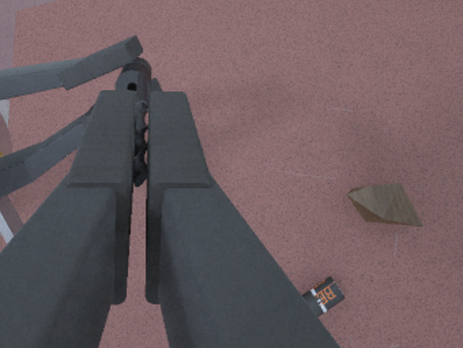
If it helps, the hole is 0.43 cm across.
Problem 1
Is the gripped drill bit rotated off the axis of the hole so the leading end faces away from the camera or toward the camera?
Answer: Toward
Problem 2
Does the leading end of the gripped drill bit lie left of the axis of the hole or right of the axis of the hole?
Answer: Right
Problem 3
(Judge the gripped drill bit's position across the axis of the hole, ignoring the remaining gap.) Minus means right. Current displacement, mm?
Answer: -3 mm
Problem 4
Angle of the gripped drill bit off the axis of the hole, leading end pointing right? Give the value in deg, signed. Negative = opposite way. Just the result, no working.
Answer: -4
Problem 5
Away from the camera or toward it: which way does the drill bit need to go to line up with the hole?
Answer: away
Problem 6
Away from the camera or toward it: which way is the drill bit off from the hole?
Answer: toward
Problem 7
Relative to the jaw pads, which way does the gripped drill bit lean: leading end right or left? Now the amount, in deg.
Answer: Left, 1°
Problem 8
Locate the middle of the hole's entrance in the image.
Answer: (132, 87)
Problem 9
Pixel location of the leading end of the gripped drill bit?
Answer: (142, 76)
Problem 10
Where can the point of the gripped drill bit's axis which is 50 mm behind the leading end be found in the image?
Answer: (141, 149)
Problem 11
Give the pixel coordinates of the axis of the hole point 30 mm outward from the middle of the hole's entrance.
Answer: (123, 115)
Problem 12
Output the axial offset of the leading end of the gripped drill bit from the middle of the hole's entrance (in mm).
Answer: 10 mm
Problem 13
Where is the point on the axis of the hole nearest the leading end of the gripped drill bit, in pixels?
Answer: (130, 95)
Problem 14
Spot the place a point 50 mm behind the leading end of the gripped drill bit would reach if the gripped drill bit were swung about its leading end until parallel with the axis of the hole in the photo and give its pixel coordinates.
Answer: (129, 133)
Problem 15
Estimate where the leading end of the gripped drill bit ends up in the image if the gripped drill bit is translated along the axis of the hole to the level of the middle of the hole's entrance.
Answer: (143, 69)
